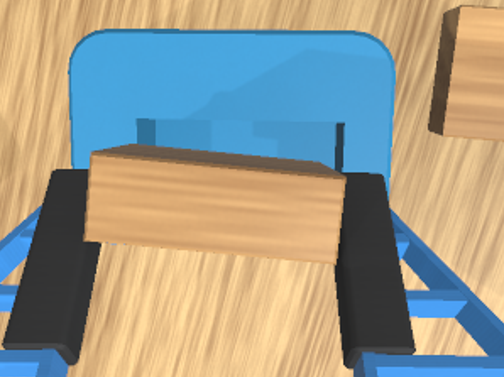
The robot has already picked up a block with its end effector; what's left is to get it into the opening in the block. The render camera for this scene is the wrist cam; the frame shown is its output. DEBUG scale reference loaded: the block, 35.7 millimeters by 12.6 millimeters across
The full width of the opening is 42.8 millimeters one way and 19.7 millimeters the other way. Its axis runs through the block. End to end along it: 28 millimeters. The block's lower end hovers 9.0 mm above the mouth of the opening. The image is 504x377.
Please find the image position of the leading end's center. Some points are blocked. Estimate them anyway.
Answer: (222, 185)
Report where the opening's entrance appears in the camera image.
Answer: (238, 167)
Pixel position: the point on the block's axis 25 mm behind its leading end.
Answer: (215, 205)
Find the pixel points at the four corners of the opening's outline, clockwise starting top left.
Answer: (136, 118), (344, 122), (340, 216), (138, 210)
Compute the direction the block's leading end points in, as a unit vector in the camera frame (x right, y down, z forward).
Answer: [0.00, -0.08, 1.00]
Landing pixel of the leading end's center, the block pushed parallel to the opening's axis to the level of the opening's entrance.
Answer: (227, 176)
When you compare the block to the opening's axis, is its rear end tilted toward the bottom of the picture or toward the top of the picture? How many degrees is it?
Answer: up, 4.3°
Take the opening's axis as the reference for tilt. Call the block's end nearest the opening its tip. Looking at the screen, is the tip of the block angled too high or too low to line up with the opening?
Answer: Too low
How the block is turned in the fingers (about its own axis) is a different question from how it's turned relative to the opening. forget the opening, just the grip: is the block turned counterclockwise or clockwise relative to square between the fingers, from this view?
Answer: clockwise
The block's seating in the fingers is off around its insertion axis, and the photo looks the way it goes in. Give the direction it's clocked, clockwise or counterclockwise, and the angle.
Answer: clockwise, 4.8°
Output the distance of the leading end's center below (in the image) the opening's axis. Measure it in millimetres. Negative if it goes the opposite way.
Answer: 1.9
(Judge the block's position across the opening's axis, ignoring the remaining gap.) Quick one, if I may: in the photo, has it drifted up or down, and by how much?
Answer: Down, 1.9 mm
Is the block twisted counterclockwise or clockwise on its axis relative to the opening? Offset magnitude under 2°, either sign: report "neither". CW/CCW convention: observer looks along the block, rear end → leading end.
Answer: clockwise
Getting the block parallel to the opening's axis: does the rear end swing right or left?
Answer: left
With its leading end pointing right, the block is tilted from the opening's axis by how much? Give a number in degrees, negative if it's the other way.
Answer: -3.9
